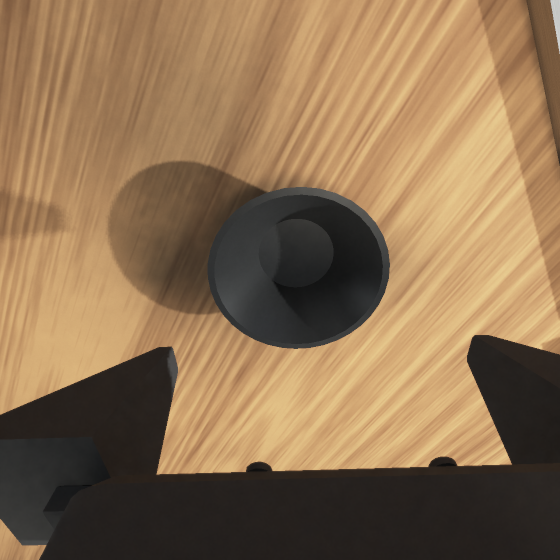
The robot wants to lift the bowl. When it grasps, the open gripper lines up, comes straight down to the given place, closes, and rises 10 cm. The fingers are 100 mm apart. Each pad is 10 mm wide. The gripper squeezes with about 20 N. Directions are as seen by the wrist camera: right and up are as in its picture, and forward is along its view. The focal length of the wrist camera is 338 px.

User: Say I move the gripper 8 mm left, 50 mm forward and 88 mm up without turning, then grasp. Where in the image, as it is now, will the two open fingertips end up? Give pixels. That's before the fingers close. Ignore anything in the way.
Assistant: (190, 155) and (394, 144)

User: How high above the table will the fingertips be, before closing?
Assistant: 9 mm

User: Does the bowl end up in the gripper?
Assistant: No.

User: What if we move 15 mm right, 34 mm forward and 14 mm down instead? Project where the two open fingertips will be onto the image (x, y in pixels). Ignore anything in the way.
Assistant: (232, 372) and (460, 364)

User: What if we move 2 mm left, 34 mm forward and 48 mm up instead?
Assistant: (193, 232) and (420, 222)

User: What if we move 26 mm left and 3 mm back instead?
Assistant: (94, 359) and (394, 349)
